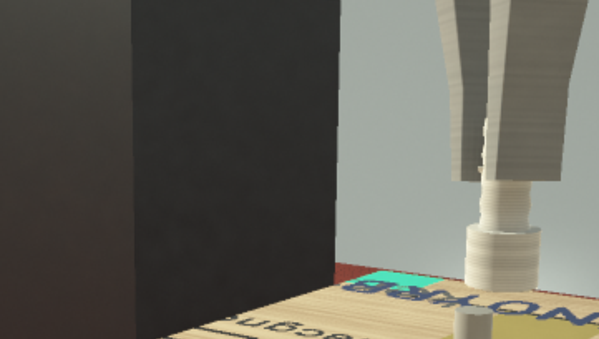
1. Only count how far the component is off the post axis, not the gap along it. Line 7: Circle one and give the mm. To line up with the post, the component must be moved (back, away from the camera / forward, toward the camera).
Forward, toward the camera, 2.5 mm

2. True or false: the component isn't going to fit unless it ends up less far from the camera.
True

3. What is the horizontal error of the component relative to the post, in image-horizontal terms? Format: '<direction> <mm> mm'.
right 4.7 mm

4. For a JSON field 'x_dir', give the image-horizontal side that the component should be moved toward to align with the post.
left

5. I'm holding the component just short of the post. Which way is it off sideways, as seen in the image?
Right.
